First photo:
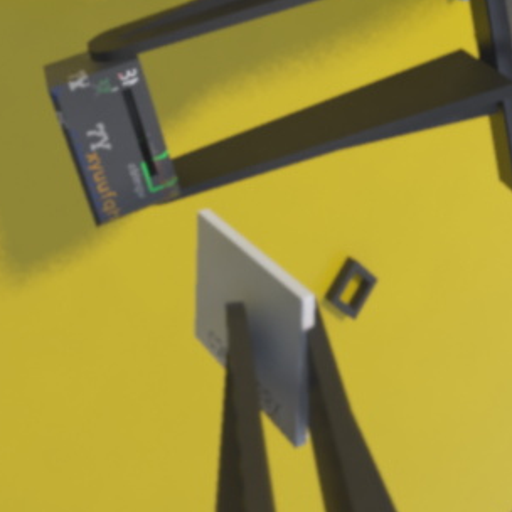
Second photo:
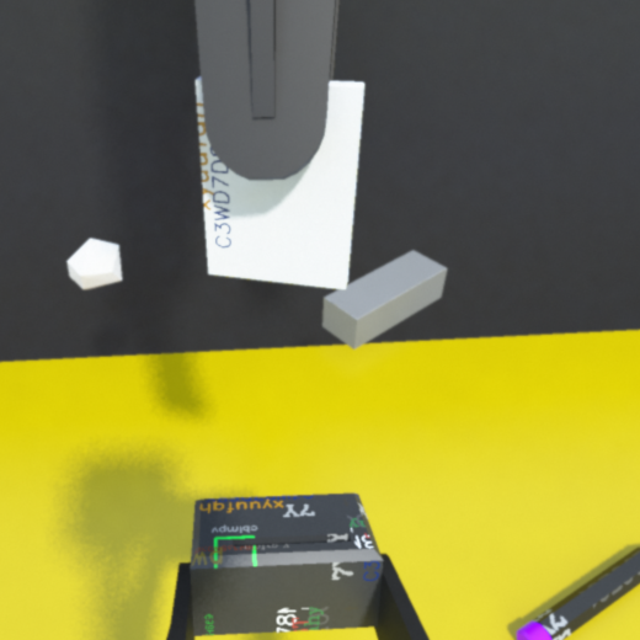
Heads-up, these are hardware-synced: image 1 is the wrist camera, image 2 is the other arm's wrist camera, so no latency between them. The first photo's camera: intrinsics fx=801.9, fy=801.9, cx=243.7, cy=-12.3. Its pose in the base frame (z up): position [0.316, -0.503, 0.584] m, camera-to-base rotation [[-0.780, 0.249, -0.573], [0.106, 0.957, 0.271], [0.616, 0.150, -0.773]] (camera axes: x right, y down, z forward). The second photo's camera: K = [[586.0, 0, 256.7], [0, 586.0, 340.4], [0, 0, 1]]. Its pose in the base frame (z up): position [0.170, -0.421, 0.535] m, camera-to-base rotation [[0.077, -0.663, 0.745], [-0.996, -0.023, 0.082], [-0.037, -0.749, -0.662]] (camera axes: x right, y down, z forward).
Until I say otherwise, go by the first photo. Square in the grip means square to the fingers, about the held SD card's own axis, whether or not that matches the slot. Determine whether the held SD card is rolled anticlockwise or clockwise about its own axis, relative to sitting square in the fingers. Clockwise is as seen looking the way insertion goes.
clockwise
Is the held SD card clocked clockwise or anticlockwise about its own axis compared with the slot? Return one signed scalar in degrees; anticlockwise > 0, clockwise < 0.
-18
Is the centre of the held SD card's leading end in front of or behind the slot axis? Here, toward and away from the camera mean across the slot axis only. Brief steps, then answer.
The first photo: leading end at [200, 272], slot at [140, 133]
The second photo: leading end at [276, 279], slot at [291, 540]
Let g be the gap along the axis, d the offset away from the first photo's camera, and s the offset to the right in the first photo
s ≈ 0.0 mm
In the first photo it looks 27.0 mm out along the axis: 0.43 g + 0.9 d = 27.0
In the second photo it looks 42.5 mm out along the axis: 0.78 g - 0.13 d - 0.62 s = 42.5
Solving: g = 55.1 mm, d = 3.7 mm
Answer: behind
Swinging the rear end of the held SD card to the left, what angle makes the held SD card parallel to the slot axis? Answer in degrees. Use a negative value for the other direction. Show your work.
Leading end at [200, 272]
30 mm back along its center line: [297, 366]
If it were straight, that would be at [251, 388]
The difference has a component of 52.0 px to the right
At about 6.97 px/mm, that's 52.0 / 6.97 = 7.5 mm
Its rear end leans asin(7.5 / 30) = 14° that way, so its leading end points to the left
Answer: +14
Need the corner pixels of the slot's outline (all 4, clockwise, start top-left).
[120, 90], [130, 87], [158, 174], [149, 178]
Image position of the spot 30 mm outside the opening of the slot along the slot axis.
[165, 191]
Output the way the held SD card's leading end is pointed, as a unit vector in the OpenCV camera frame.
[-0.52, -0.16, 0.84]
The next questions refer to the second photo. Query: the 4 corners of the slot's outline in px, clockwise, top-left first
[232, 538], [349, 533], [351, 541], [233, 546]
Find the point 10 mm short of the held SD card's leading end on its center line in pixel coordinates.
[277, 225]
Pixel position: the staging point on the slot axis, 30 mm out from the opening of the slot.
[294, 409]
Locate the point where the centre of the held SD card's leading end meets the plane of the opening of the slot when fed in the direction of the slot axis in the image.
[275, 541]
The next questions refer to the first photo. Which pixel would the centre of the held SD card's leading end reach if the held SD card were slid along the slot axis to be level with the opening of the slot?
[145, 145]
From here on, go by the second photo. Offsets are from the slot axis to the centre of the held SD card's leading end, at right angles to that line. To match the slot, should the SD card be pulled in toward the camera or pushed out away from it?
Pushed out
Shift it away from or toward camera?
Away
